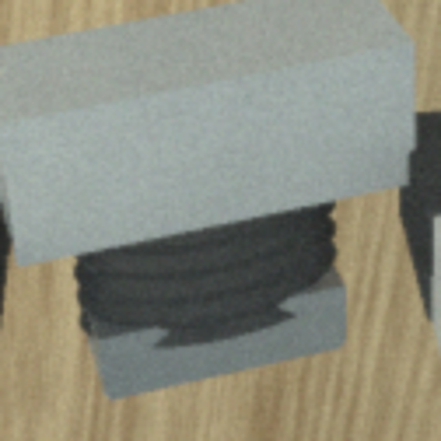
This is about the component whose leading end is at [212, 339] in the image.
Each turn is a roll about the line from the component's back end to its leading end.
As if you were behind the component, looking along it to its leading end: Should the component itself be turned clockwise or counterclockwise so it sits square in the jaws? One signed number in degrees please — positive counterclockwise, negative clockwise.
-13

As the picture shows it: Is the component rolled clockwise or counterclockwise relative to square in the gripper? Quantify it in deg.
13° counterclockwise

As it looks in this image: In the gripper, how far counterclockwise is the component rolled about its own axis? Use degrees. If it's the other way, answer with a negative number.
13
